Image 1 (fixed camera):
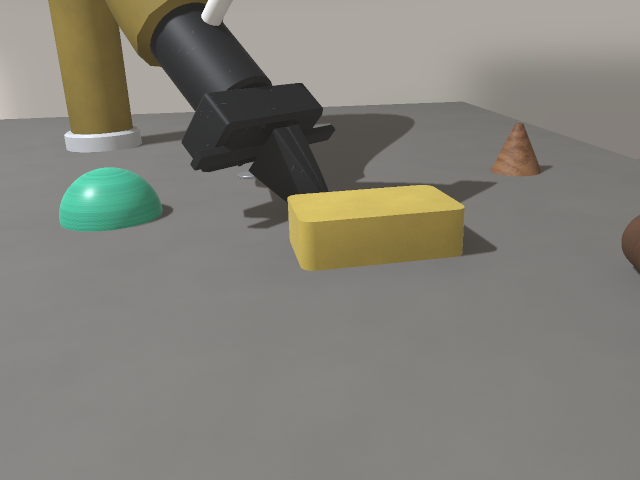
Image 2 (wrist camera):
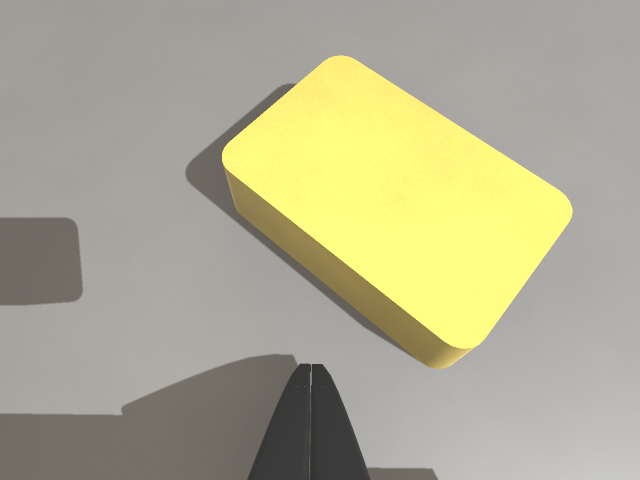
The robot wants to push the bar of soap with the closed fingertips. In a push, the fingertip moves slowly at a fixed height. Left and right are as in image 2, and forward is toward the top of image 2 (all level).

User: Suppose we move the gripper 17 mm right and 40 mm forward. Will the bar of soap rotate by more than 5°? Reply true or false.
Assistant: false

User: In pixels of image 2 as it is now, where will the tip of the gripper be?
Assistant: [364, 256]

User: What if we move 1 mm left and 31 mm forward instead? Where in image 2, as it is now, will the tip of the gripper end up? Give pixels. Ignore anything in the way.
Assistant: [306, 281]

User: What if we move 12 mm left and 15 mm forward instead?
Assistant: [269, 335]

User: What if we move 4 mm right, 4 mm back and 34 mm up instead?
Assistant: [327, 379]

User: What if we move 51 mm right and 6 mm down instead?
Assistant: [484, 390]
